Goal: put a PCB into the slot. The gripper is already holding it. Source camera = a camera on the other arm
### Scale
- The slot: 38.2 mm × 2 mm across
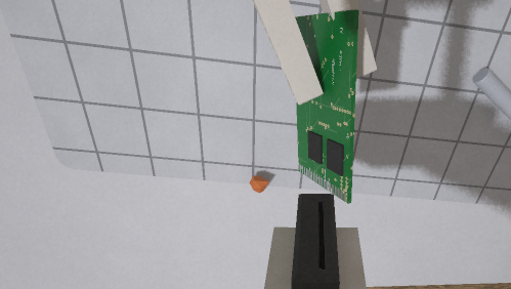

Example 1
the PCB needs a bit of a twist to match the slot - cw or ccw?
cw
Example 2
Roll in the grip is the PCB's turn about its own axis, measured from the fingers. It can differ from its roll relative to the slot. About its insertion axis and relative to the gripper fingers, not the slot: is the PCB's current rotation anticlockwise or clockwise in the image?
anticlockwise
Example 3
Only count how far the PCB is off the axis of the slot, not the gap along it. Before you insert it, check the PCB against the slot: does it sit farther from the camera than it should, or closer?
Farther
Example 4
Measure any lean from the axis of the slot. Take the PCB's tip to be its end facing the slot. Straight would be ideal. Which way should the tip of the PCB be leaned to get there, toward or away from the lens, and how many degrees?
Away from the lens, 10°
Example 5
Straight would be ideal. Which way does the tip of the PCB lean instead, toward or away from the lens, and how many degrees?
Toward the lens, 10°
